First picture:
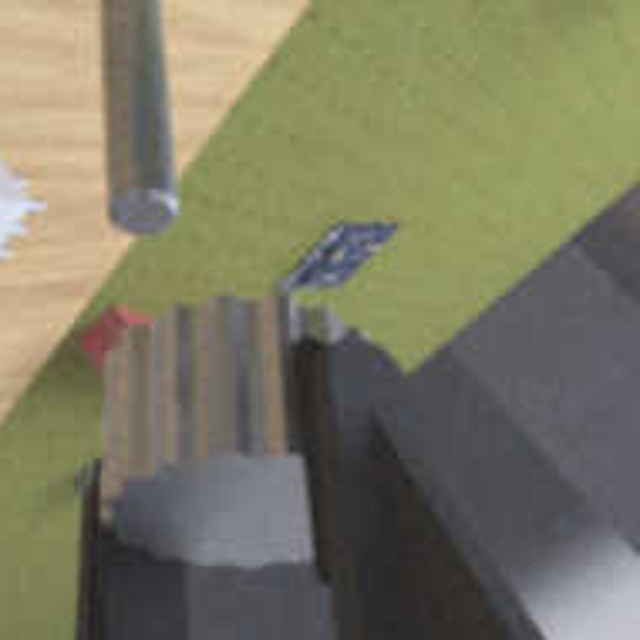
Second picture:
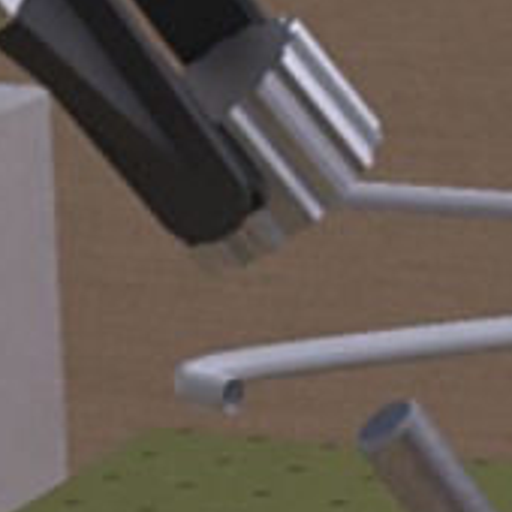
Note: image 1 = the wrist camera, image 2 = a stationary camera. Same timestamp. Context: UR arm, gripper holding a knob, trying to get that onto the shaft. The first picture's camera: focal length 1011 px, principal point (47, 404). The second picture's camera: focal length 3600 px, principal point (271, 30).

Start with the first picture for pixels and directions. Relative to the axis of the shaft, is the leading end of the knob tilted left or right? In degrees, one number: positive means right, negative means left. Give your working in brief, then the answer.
Leading end at (235, 370)
10 mm back along its center line: (239, 455)
If it were straight, that would be at (245, 456)
The difference has a component of 5.4 px left
At about 10.1 px/mm, that's 5.4 / 10.1 = 0.5 mm
Its back end leans asin(0.5 / 10) = 3° that way, so its leading end points right
Answer: 3
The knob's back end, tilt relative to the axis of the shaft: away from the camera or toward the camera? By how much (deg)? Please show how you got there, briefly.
If it were straight, the knob would be seen about 61° from end-on
It's seen about 59° from end-on
Its back end leans 61 - 59 = 2° toward the camera, so its leading end points away from the camera
Answer: 2° toward
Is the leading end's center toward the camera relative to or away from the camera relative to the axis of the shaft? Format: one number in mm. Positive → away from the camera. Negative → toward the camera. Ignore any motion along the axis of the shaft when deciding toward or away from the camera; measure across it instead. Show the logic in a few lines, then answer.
The first picture: leading end at (235, 370), shaft at (143, 217)
The second picture: leading end at (288, 196), shaft at (384, 420)
Let g be the gap along the axis, d the offset away from the first picture's camera, and s the offset to the right in the first picture
s ≈ 9.0 mm
In the first picture it looks 16.6 mm out along the axis: 0.78 g + 0.62 d - 0.03 s = 16.6
In the second picture it looks 28.4 mm out along the axis: 0.92 g - 0.36 d + 0.13 s = 28.4
Solving: g = 27.0 mm, d = -6.7 mm
Answer: -6.7
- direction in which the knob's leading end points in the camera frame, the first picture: [0.05, -0.87, 0.49]
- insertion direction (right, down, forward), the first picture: [-0.01, -0.88, 0.47]
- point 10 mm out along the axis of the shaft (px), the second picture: (339, 357)
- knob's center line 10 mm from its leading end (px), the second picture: (238, 134)
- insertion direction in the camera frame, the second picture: [0.55, 0.79, 0.28]
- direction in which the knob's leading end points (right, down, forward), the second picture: [0.60, 0.75, 0.27]
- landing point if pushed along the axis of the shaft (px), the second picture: (409, 366)
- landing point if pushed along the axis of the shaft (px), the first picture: (214, 173)
